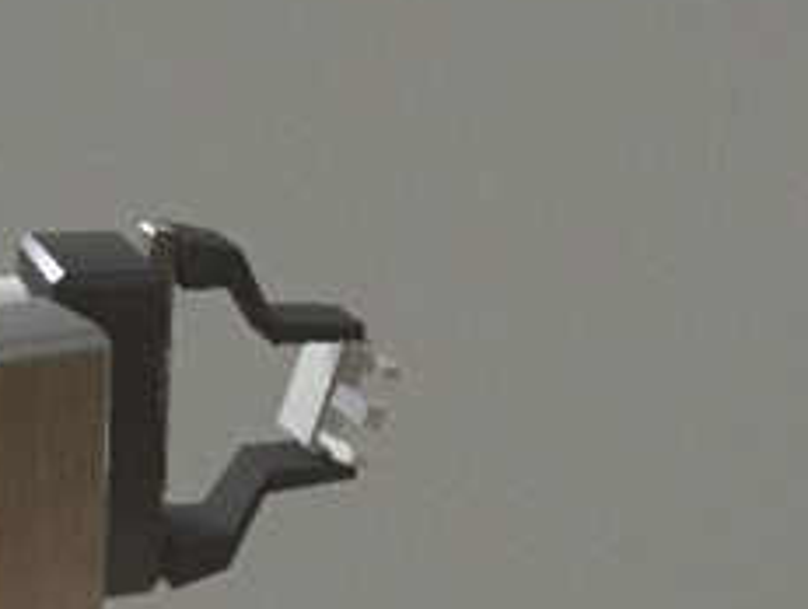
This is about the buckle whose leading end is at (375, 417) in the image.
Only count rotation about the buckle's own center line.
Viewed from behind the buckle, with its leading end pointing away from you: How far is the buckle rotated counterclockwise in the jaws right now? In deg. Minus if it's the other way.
18.6
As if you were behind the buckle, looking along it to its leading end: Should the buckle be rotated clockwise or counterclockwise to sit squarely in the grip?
clockwise
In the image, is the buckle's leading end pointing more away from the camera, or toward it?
toward
